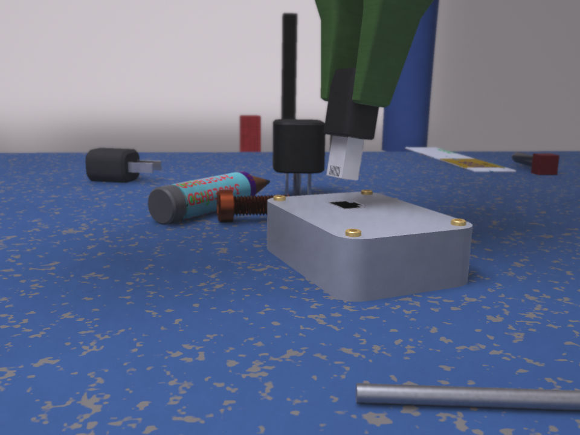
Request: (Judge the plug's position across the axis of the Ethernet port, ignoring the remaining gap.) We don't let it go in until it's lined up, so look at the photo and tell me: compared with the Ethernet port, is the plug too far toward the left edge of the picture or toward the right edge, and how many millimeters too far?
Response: Toward the left edge, 1.7 mm
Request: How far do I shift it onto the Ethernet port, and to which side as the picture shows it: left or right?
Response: 1.7 mm to the right
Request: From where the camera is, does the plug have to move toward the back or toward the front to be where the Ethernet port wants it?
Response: back
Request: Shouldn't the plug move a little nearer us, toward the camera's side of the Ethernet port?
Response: No
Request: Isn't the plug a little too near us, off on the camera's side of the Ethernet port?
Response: Yes
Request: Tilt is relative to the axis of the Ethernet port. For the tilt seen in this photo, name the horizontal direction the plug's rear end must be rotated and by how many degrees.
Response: Left, 7°
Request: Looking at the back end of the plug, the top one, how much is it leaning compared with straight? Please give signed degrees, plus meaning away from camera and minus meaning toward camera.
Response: +7°
